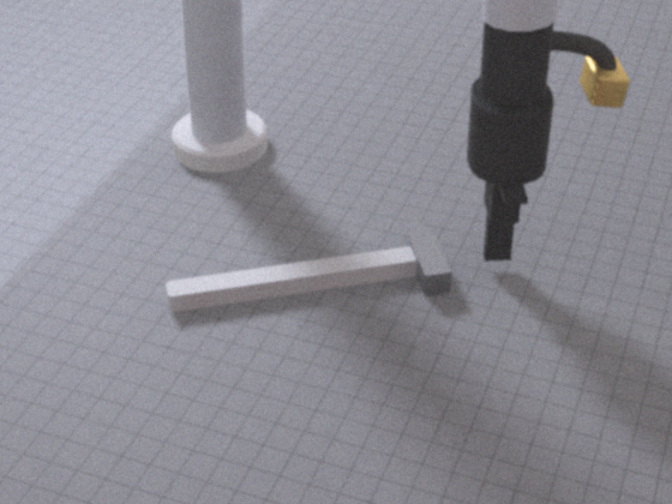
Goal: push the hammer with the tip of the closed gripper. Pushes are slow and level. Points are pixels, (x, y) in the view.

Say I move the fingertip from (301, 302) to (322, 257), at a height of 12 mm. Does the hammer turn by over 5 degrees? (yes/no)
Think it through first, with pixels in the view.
In the view, it goes mostly up.
The center of mass is at (408, 261).
The push's line passes left of the center of mass.
Pushing up, left of the center of mass, turns it clockwise.
Answer: yes
